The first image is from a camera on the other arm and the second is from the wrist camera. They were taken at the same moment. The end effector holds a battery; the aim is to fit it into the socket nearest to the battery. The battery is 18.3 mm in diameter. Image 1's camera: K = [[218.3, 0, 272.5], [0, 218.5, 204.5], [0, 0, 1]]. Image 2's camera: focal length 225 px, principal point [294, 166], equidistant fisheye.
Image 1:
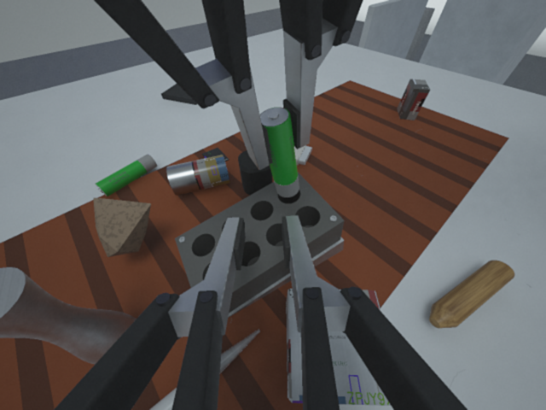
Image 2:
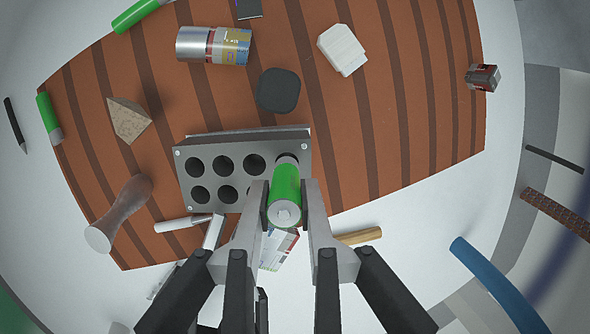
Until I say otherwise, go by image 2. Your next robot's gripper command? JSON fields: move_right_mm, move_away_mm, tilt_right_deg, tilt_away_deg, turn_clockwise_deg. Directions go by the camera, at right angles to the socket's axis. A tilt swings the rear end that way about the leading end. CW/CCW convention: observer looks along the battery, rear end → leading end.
{"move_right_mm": 0.0, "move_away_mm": 0.0, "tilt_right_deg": 0, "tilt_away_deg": 0, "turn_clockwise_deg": 0}
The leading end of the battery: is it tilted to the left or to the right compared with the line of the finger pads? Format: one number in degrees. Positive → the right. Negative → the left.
0
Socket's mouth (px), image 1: [289, 194]
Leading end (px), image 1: [287, 188]
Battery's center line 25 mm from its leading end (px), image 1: [283, 166]
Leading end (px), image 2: [286, 167]
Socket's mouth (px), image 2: [286, 163]
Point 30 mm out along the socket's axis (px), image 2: [286, 179]
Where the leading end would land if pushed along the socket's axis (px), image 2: [286, 163]
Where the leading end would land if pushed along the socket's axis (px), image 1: [289, 194]
